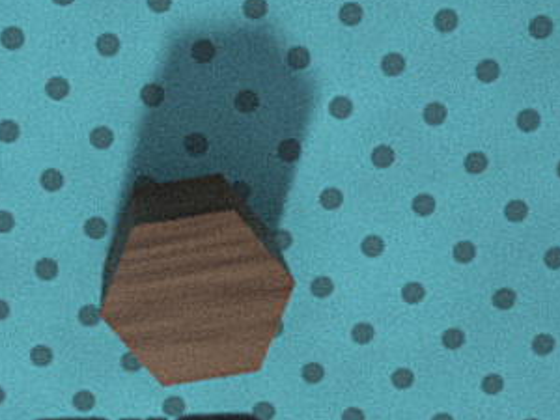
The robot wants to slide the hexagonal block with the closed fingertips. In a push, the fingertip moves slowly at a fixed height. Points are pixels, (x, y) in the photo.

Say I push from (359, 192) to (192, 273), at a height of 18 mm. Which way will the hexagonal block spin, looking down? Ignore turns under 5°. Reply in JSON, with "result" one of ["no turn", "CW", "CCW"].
{"result": "no turn"}

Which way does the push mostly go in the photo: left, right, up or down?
left
